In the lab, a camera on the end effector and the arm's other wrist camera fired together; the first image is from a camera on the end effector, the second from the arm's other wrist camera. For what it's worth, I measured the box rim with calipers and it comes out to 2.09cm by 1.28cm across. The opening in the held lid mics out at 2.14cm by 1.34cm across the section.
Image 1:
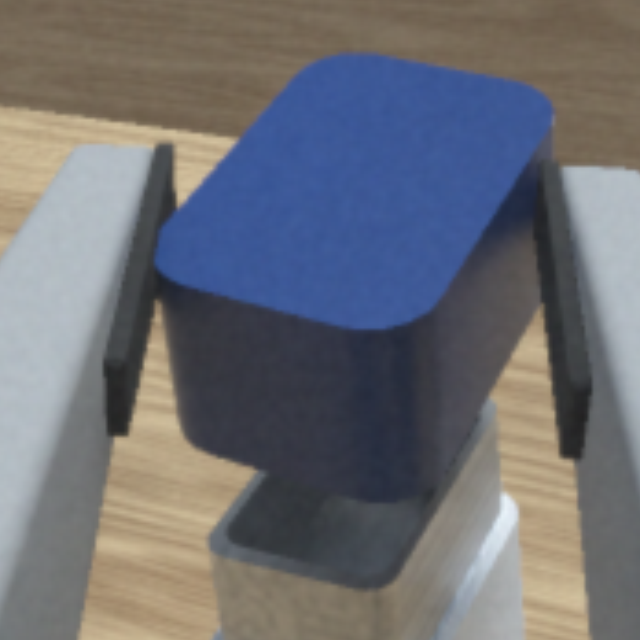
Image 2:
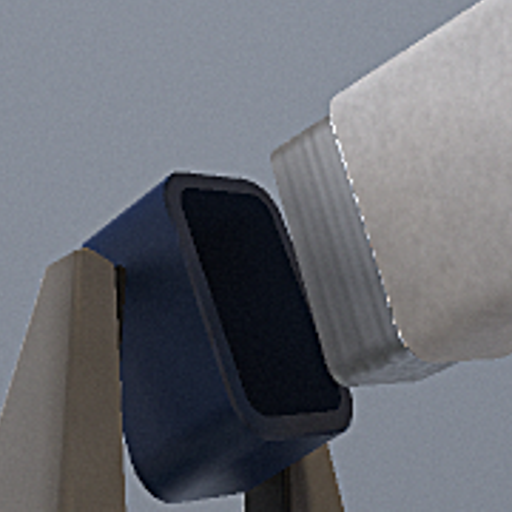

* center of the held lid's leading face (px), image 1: (372, 345)
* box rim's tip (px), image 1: (358, 471)
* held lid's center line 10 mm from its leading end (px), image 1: (363, 216)
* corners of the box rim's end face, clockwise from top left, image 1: (335, 367), (504, 398), (385, 597), (196, 550)
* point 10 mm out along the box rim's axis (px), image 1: (344, 341)
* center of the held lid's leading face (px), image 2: (259, 295)
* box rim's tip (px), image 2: (346, 261)
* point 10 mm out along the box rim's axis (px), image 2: (271, 302)
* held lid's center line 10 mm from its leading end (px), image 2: (187, 346)
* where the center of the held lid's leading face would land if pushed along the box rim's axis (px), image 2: (332, 255)
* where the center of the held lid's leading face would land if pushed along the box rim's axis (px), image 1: (384, 471)
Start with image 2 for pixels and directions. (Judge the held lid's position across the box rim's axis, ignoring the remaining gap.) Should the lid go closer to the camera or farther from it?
Farther
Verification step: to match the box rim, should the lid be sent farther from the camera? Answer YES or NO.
YES
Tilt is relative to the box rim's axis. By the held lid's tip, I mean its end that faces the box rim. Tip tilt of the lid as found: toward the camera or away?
As found, the tip is tilted 7° away from the camera.
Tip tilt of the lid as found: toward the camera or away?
As found, the tip is tilted 7° away from the camera.
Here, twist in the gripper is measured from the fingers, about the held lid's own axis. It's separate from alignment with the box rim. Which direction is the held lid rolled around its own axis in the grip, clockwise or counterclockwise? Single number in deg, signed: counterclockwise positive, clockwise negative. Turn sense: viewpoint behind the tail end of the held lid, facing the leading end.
-23
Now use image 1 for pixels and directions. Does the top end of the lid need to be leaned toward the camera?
No
